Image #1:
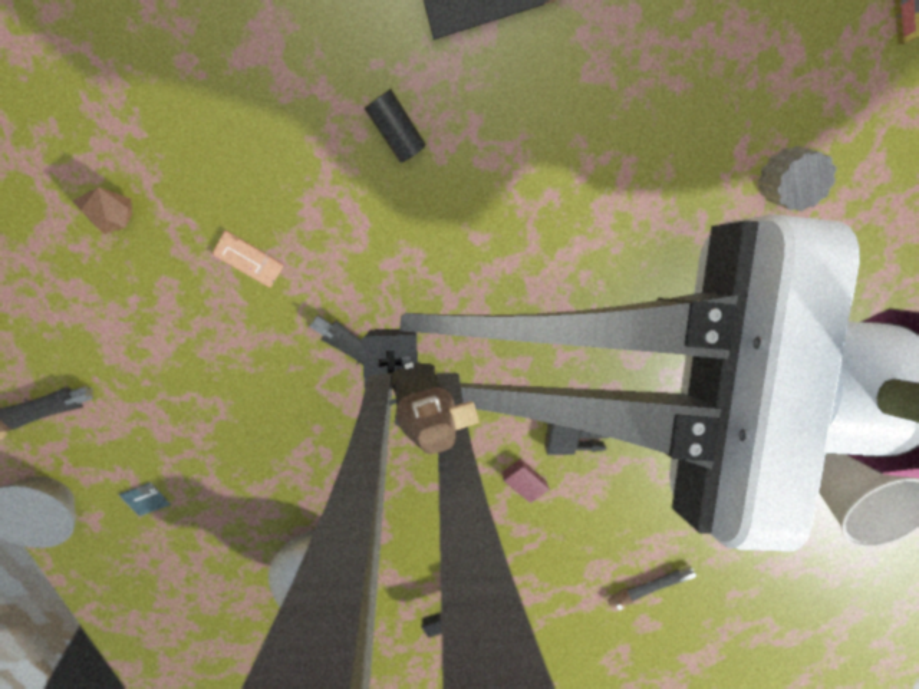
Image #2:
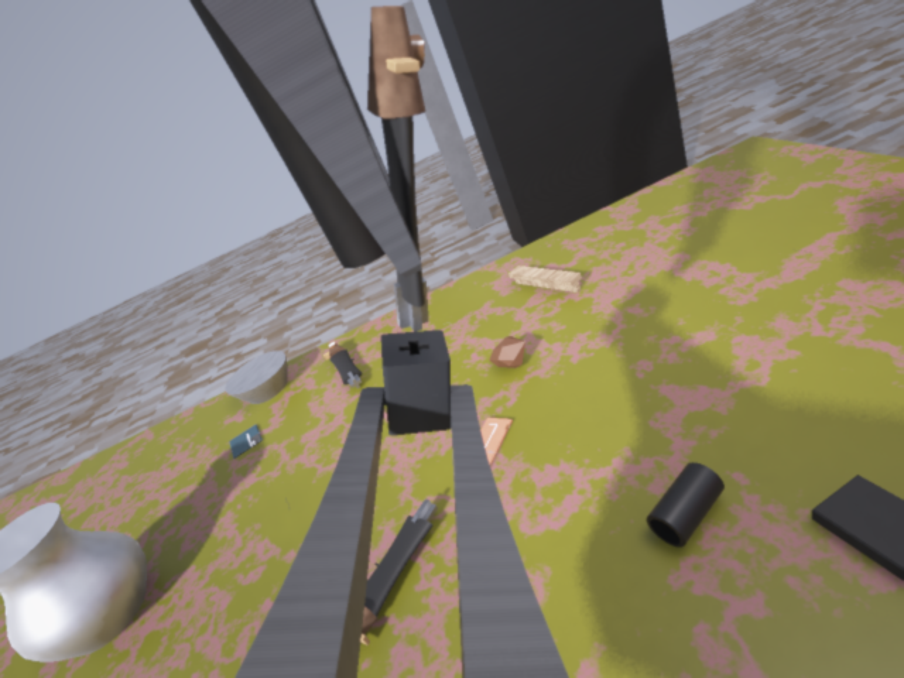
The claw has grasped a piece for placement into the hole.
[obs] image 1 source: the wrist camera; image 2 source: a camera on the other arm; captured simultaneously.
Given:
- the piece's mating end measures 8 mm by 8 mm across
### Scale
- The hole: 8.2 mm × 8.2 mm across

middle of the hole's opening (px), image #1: (390, 362)
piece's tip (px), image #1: (408, 367)
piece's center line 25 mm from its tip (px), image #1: (415, 385)
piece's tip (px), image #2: (413, 323)
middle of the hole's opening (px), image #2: (414, 347)
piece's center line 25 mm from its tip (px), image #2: (406, 236)
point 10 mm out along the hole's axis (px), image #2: (412, 316)
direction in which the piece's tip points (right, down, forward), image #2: [0.03, 0.82, 0.57]
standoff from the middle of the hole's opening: 11 mm
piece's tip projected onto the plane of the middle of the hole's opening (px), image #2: (415, 359)
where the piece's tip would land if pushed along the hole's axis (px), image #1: (409, 362)
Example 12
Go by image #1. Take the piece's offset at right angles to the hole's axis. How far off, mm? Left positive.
-7 mm
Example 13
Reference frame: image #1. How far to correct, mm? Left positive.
7 mm
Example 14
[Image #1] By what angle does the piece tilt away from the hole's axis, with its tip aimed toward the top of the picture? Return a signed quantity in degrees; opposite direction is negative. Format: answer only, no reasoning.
1
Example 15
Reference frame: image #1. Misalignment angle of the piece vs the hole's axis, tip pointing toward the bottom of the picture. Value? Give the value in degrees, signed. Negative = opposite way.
-1
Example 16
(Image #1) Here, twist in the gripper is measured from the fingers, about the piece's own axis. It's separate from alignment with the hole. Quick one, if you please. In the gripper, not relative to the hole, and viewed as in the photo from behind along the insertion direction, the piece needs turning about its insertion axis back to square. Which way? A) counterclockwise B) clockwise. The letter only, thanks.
B
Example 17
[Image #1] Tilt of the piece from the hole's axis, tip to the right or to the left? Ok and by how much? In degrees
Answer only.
left, 5°
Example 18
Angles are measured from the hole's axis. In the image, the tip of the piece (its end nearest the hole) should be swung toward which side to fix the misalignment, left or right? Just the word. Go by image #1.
right
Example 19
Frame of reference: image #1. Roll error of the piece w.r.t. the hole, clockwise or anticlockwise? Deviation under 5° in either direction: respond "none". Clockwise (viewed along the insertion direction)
anticlockwise
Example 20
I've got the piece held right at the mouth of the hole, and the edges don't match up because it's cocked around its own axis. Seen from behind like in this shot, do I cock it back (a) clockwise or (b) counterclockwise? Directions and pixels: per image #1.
a
